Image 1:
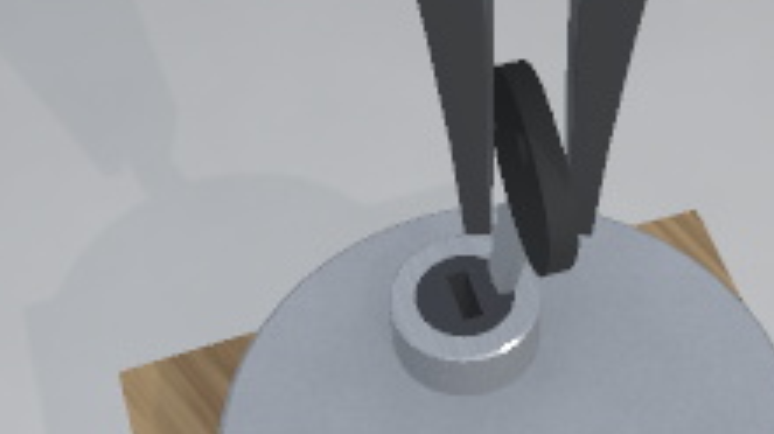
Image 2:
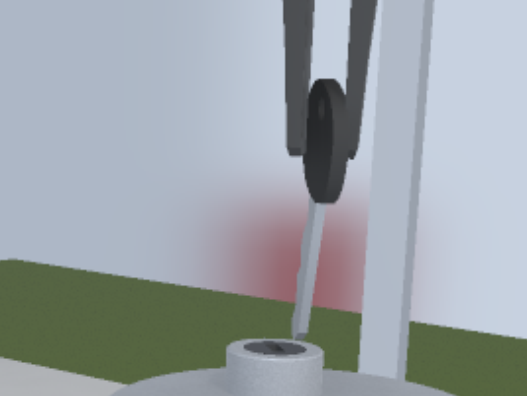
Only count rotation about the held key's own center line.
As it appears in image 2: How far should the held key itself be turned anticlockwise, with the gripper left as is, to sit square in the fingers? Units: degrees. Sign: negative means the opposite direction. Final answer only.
-16

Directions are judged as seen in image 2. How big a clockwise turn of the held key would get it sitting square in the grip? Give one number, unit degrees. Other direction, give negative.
16

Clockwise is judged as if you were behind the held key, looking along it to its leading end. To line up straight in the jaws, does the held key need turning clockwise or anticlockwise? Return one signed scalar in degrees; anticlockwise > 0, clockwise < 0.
-16

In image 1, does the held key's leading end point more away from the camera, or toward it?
Away
